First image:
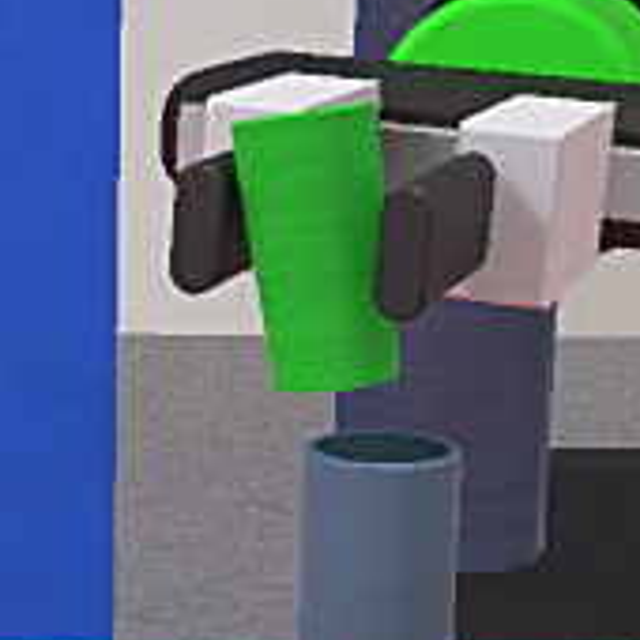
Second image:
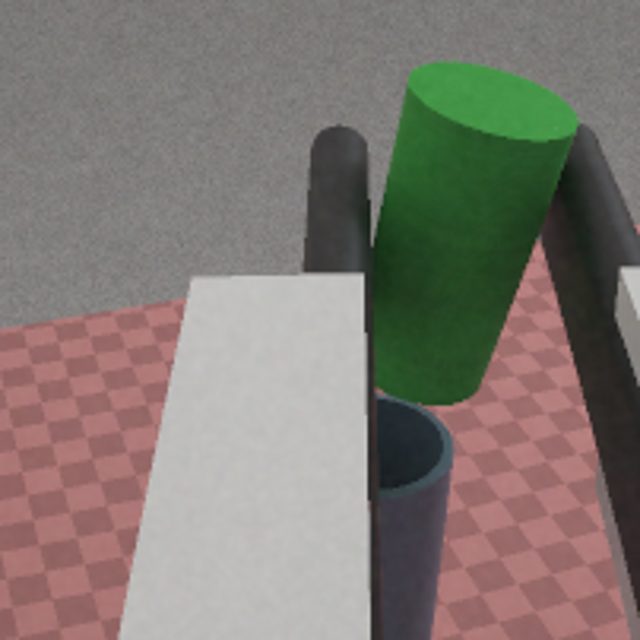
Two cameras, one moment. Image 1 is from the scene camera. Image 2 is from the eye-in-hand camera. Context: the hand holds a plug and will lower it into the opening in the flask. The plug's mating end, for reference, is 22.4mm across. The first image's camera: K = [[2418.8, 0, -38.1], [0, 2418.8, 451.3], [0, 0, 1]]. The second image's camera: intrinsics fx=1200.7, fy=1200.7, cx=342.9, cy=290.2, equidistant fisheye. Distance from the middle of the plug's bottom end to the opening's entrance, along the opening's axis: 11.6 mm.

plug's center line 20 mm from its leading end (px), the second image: (449, 252)
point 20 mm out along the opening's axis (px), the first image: (386, 329)

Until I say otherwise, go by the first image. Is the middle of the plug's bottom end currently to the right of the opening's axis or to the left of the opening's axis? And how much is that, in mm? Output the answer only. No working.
8 mm left

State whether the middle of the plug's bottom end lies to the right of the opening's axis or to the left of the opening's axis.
left
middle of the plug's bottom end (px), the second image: (417, 363)
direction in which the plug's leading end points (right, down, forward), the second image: [-0.20, 0.83, 0.53]
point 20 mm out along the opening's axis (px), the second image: (376, 334)
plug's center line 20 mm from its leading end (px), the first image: (321, 262)
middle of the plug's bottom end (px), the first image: (337, 381)

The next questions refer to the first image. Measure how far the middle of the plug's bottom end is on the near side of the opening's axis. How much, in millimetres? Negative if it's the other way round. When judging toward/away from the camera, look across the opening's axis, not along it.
3

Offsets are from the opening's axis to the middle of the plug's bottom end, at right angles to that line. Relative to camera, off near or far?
Near
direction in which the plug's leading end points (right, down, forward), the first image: [0.15, 0.98, 0.15]

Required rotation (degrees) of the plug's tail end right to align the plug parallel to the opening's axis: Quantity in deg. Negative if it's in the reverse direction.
9

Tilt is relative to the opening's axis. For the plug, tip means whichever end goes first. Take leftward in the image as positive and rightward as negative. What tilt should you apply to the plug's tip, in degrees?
9°
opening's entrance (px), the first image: (382, 447)
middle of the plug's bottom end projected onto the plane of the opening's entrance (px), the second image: (412, 423)
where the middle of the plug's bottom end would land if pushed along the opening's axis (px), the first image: (335, 450)

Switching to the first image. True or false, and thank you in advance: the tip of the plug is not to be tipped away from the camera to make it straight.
False

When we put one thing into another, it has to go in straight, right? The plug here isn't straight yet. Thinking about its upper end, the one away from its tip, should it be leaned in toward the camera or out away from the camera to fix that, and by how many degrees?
In toward the camera, 3 degrees.
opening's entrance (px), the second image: (370, 441)

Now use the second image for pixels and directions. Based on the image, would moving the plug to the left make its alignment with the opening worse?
No

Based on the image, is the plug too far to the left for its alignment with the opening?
No
